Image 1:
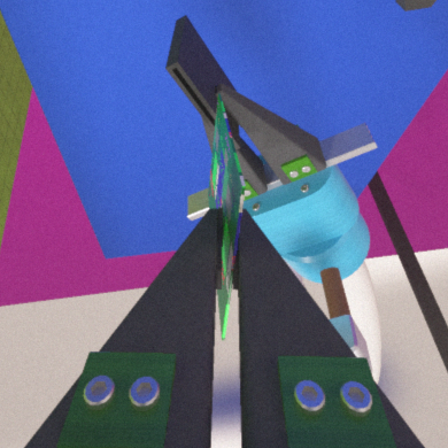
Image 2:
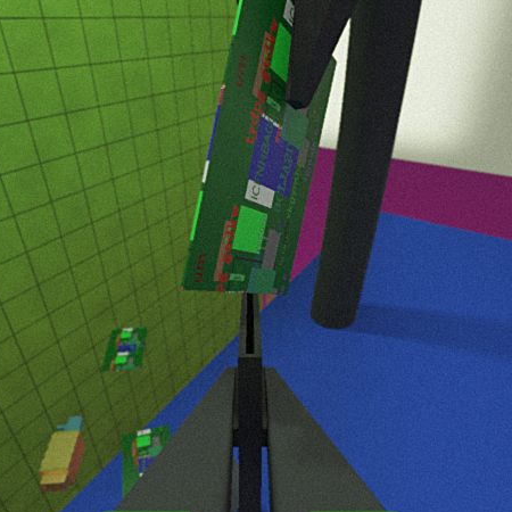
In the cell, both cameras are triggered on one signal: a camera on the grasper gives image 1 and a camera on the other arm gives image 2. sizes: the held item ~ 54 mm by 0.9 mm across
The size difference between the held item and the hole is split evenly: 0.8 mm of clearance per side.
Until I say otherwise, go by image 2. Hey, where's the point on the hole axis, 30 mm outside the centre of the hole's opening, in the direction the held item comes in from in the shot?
[250, 232]
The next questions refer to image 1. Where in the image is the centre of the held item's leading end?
[213, 146]
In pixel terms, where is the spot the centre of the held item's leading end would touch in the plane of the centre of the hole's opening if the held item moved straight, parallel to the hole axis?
[214, 129]
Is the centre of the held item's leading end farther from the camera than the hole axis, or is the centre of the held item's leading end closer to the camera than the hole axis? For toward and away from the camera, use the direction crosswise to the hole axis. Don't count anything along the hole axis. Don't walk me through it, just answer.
Farther
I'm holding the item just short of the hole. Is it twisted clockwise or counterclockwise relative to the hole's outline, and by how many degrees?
Clockwise, 36.7 degrees.
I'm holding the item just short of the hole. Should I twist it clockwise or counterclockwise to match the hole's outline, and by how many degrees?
Counterclockwise, 36.7 degrees.
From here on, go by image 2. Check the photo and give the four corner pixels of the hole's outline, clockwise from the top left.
[247, 292], [253, 292], [254, 353], [245, 353]
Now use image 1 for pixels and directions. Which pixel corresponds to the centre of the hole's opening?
[205, 110]
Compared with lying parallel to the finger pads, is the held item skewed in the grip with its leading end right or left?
Left
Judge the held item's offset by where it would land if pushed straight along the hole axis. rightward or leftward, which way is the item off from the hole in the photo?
rightward
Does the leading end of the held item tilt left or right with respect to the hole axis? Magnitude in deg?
Left, 3.8°
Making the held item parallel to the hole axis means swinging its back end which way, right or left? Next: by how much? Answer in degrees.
Left, 3.8°
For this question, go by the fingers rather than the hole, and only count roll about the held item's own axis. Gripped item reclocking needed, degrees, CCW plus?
+5.8°
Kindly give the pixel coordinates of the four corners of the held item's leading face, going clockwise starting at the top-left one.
[218, 96], [219, 96], [209, 192], [208, 192]
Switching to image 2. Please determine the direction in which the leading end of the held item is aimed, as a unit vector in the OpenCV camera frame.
[-0.21, 0.98, 0.04]
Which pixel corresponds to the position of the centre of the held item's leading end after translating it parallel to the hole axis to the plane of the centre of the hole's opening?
[242, 331]
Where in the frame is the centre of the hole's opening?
[250, 317]
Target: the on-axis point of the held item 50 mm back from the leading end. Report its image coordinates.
[276, 133]
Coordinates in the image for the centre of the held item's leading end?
[242, 292]
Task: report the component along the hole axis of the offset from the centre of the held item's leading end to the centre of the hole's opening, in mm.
13 mm
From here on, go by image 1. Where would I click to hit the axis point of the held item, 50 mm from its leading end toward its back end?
[222, 201]
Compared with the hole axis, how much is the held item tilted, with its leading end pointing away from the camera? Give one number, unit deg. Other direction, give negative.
16.4
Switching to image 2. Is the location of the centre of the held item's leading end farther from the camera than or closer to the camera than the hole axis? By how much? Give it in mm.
Closer, 12 mm
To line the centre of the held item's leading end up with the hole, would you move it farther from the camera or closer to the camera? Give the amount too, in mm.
Farther, 12 mm
